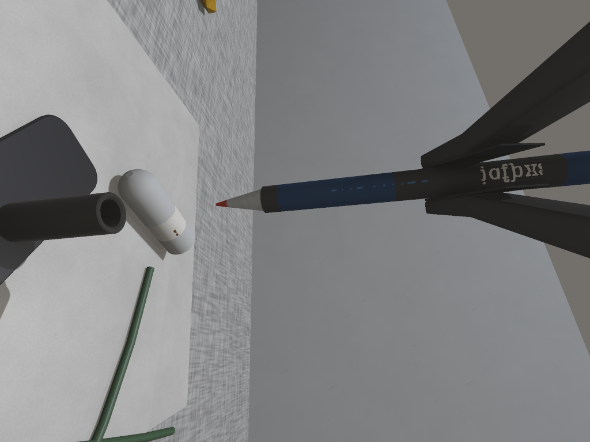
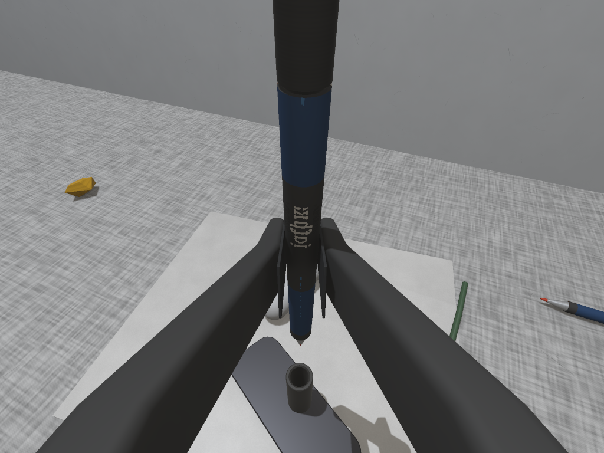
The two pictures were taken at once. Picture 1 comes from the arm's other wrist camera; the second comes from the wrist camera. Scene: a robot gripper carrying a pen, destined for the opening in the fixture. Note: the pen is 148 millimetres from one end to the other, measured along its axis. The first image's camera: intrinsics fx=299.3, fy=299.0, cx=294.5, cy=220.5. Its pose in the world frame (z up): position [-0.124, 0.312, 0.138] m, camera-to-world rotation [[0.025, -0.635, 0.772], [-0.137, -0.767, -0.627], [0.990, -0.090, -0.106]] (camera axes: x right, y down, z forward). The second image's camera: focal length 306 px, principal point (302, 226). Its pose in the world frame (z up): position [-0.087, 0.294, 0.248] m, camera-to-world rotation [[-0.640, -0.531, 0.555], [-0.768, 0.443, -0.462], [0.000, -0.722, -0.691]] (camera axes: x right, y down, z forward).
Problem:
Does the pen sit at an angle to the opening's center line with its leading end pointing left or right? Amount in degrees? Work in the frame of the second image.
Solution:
0 deg
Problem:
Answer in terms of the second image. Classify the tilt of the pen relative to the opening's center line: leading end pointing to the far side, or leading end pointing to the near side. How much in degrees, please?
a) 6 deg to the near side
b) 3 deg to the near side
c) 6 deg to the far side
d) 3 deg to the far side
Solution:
c
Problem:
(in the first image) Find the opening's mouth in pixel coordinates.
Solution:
(112, 212)
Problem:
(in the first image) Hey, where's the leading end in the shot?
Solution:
(216, 204)
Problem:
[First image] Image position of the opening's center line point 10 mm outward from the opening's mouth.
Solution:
(136, 210)
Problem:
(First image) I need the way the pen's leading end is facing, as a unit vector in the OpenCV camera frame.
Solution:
[-0.97, 0.08, 0.21]
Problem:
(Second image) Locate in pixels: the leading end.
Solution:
(300, 344)
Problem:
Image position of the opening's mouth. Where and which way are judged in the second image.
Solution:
(299, 376)
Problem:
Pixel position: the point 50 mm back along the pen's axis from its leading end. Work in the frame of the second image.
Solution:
(301, 299)
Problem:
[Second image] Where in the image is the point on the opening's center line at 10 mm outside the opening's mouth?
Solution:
(299, 369)
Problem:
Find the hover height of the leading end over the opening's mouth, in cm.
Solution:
4.3 cm
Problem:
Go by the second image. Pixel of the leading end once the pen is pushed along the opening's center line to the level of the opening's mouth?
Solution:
(300, 376)
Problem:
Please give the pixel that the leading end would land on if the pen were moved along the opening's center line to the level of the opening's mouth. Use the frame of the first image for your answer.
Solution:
(112, 214)
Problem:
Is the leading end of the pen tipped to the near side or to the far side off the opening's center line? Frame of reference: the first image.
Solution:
Far side
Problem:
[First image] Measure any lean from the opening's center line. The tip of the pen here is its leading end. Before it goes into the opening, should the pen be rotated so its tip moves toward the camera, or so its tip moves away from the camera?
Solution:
It should be rotated so its tip moves toward the camera.
